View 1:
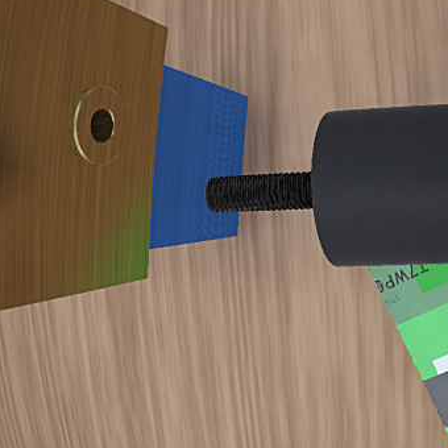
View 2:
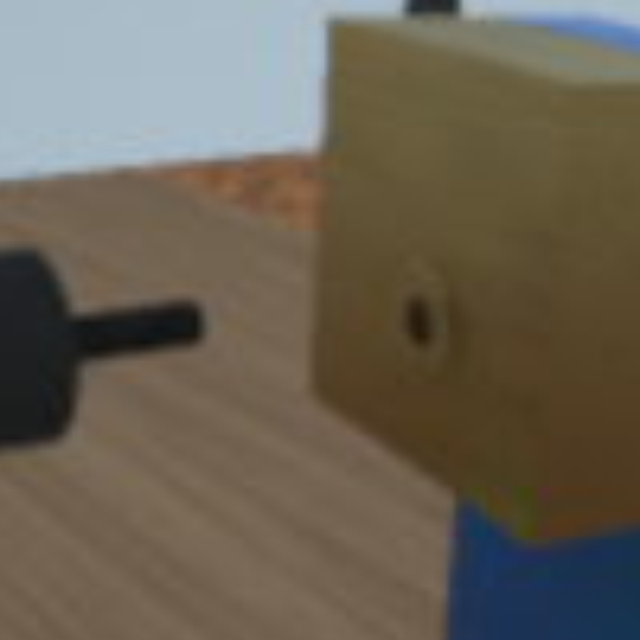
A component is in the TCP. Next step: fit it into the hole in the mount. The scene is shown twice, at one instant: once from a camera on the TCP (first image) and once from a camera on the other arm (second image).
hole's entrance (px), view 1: [103, 125]
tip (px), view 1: [213, 194]
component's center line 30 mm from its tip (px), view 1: [392, 186]
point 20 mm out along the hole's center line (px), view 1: [188, 127]
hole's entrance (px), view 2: [418, 324]
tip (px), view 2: [193, 322]
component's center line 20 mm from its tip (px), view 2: [47, 343]
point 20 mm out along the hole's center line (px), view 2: [273, 340]
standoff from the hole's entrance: 25.7 mm
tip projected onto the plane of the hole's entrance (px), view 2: [375, 303]
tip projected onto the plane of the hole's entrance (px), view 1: [100, 184]
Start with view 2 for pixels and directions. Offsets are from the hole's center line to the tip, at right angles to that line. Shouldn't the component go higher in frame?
No
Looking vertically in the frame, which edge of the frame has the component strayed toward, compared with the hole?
The top edge
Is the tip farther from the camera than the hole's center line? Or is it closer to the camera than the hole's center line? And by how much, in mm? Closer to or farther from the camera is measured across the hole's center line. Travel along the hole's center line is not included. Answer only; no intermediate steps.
farther, 10.7 mm
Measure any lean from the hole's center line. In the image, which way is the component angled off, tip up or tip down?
Tip up
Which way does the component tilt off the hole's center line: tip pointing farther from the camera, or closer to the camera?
farther
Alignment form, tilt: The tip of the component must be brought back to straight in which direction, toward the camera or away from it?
The tip must be brought back 7° toward the camera.
